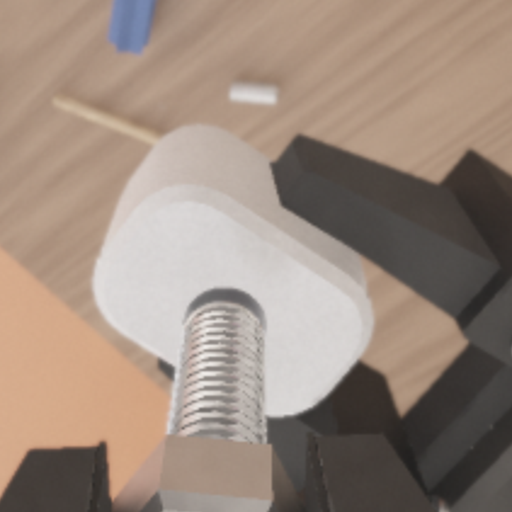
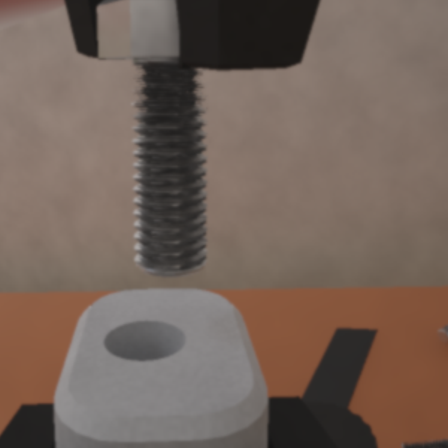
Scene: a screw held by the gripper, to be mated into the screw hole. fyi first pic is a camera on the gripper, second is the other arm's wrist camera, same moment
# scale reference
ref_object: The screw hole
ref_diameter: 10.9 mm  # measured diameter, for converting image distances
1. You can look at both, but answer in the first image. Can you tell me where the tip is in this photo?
[223, 336]

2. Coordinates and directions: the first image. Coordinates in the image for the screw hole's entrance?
[225, 324]

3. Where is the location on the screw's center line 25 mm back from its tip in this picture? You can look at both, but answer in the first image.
[212, 493]

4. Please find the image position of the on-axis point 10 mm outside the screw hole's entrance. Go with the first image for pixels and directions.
[222, 370]

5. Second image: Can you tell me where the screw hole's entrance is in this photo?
[145, 339]

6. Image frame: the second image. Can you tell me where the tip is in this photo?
[171, 264]

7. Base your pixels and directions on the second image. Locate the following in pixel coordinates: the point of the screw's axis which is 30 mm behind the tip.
[169, 37]

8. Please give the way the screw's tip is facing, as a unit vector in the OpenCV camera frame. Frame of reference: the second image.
[0.01, 0.99, 0.14]

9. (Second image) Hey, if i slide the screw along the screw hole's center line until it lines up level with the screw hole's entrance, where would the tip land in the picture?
[171, 330]

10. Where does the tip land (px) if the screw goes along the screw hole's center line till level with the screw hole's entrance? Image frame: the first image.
[225, 294]

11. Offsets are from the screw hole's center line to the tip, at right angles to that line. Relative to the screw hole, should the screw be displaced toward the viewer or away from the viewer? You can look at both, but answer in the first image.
Away from the viewer

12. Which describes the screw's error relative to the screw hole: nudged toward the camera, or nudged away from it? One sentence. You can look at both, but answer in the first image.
It's nudged toward the camera.
